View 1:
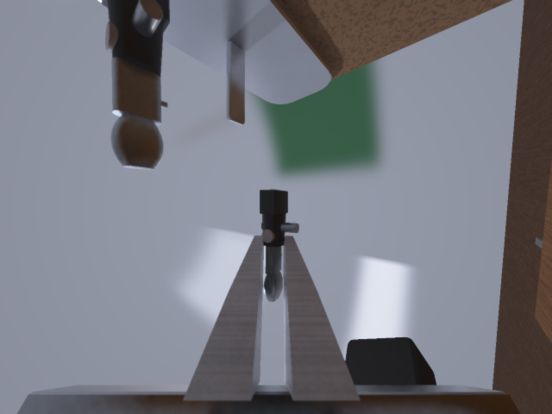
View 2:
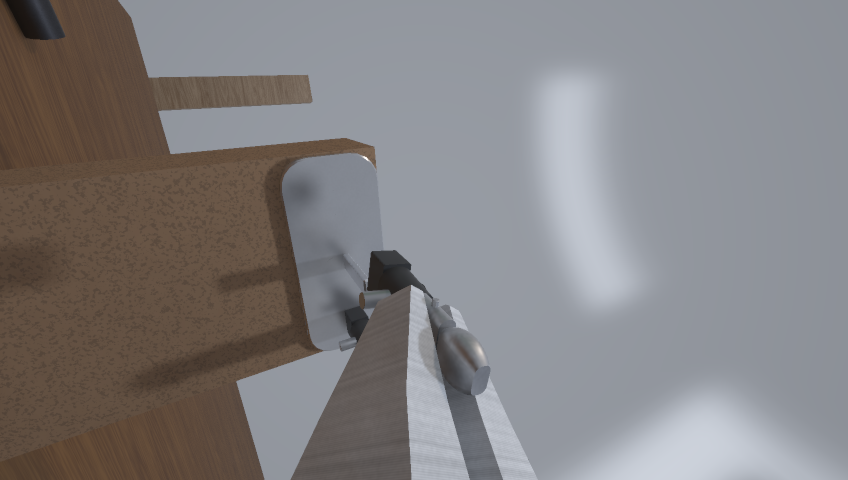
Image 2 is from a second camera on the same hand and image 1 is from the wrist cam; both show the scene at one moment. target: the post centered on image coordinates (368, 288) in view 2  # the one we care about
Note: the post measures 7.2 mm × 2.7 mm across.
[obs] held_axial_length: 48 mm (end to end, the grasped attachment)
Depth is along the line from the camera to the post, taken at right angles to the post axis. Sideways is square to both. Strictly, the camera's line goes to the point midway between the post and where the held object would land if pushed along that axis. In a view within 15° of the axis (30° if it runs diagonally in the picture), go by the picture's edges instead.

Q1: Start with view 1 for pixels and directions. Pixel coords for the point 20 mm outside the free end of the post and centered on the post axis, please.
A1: [235, 176]
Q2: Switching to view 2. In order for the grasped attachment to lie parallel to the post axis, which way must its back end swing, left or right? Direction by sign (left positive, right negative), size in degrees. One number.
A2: -1
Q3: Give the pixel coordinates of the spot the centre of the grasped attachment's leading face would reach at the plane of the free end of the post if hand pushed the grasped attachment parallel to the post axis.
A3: [355, 242]
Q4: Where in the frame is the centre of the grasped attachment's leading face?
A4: [381, 270]
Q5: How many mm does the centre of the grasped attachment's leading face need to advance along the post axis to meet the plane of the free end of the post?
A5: 24.3 mm
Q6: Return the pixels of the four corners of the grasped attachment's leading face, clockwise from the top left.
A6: [370, 250], [396, 249], [391, 288], [366, 291]
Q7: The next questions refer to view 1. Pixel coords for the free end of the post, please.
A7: [235, 122]
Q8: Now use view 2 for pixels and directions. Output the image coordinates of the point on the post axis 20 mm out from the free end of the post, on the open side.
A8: [389, 315]
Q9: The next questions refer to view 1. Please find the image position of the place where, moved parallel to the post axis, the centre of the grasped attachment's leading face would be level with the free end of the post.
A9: [275, 135]
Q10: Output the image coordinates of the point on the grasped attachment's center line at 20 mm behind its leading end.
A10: [274, 235]
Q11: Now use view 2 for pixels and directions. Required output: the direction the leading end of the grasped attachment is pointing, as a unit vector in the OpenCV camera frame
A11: [-0.46, -0.33, 0.82]
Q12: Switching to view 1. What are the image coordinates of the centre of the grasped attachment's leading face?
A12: [274, 190]
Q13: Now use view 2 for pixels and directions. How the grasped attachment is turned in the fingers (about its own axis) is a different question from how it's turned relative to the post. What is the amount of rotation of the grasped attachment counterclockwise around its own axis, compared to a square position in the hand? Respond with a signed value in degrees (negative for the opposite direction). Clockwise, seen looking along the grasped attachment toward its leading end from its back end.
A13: +30
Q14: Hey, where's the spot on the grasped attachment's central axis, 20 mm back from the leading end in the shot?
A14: [411, 303]
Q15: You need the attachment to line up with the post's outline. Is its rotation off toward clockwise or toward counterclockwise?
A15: It's off toward clockwise.
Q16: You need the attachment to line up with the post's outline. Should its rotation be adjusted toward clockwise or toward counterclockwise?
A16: It should be adjusted toward counterclockwise.
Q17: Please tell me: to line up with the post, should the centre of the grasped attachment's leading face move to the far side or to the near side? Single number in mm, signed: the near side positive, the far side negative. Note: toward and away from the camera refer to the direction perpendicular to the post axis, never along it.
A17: -17.9
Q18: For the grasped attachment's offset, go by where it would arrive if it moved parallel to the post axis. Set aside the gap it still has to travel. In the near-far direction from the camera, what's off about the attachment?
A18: It's too near the camera.
